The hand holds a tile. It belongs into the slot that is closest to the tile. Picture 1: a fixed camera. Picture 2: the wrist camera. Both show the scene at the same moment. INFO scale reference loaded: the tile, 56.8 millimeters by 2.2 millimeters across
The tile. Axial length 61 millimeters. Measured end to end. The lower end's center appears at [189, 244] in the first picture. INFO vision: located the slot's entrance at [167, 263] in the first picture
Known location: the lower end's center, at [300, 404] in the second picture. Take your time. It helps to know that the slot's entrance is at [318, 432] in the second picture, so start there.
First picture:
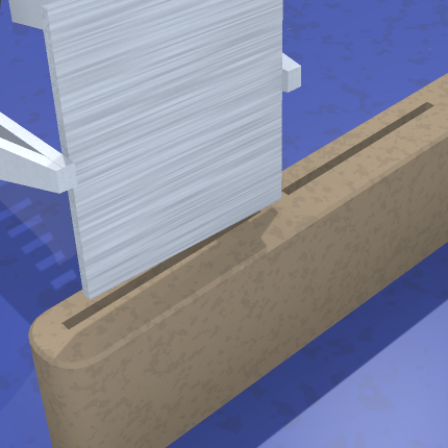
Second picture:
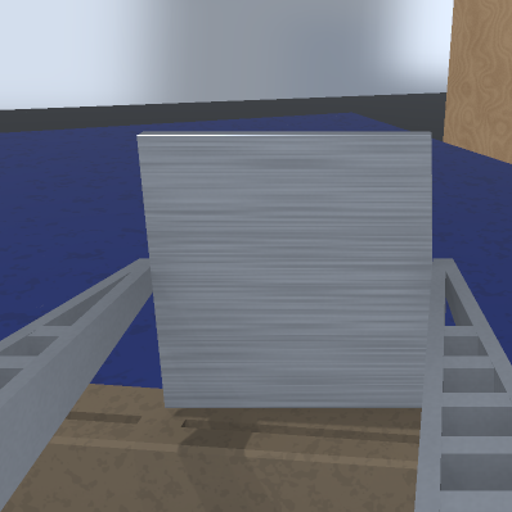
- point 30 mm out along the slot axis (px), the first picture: [161, 155]
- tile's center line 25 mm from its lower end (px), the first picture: [182, 143]
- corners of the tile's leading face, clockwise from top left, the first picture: [84, 295], [274, 196], [280, 199], [90, 300]
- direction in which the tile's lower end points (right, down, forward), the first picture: [0.05, 0.80, 0.59]
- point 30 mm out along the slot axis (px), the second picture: [327, 295]
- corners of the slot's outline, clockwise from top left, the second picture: [185, 419], [454, 438], [454, 446], [180, 427]
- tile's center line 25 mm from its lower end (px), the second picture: [294, 299]
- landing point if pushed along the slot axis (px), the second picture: [299, 424]
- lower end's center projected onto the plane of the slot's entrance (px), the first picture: [189, 259]
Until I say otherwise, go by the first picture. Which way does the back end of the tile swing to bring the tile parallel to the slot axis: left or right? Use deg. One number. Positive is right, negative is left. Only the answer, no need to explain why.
1
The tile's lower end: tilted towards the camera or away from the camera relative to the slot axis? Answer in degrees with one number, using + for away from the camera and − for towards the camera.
-9
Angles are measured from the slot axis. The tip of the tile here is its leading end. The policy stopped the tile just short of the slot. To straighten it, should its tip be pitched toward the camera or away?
Its tip should be pitched away from the camera.
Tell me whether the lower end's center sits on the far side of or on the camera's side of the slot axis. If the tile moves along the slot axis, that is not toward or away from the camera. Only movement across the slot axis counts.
far side
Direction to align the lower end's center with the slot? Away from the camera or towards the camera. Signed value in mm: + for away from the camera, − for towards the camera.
-1.3
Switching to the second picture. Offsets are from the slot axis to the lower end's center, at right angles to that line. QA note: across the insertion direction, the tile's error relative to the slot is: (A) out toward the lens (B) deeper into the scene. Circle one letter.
B
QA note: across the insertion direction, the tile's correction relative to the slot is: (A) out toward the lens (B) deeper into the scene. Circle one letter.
A
